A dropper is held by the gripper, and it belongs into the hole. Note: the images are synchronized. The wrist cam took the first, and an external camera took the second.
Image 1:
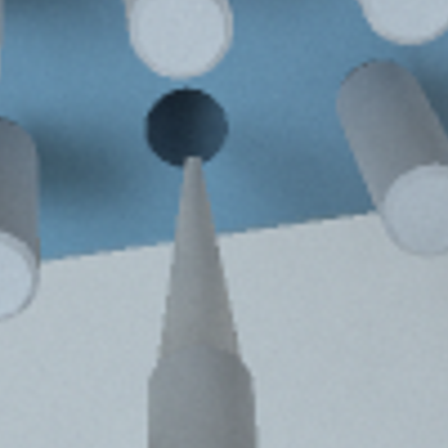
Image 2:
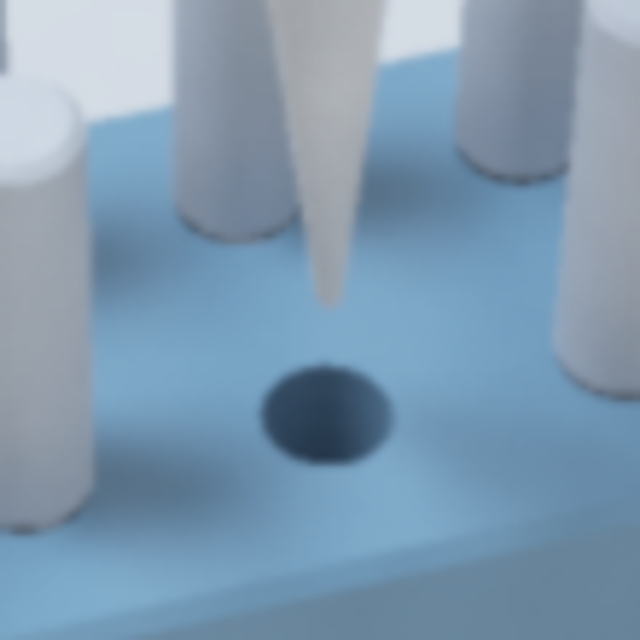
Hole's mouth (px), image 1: x=186, y=128
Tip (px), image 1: x=193, y=162
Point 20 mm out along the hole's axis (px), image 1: x=198, y=183
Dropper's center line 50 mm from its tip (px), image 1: x=201, y=404
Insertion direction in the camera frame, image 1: [-0.10, -0.47, 0.88]
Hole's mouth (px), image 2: x=327, y=415
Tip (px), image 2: x=328, y=298
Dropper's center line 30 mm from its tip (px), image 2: x=328, y=72
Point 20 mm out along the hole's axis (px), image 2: x=333, y=242
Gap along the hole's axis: 13.5 mm
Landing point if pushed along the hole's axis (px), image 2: x=324, y=412
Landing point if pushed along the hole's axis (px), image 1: x=185, y=126
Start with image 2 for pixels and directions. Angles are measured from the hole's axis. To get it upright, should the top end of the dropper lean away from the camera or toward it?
away
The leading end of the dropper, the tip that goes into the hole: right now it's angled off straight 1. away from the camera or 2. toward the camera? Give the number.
1
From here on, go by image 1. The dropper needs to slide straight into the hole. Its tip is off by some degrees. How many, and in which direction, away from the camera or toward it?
9 degrees, toward the camera.
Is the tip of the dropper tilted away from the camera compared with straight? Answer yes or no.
no
